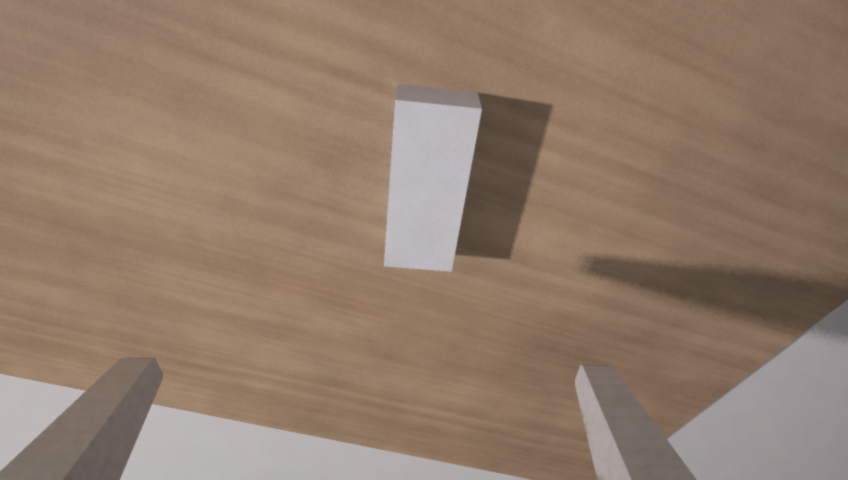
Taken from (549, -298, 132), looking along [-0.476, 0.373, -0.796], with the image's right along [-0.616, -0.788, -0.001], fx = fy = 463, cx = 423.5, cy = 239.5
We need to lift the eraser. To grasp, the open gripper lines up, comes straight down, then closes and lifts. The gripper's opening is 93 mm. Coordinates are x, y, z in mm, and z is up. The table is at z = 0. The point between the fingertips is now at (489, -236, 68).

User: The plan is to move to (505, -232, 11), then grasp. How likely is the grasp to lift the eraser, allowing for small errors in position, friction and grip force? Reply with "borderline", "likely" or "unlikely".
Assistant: borderline

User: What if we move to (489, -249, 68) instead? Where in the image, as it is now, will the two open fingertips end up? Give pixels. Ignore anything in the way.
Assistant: (193, 341) and (632, 348)

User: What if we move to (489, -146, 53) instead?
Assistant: (18, 436) and (310, 440)

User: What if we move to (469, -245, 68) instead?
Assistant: (258, 394) and (651, 400)
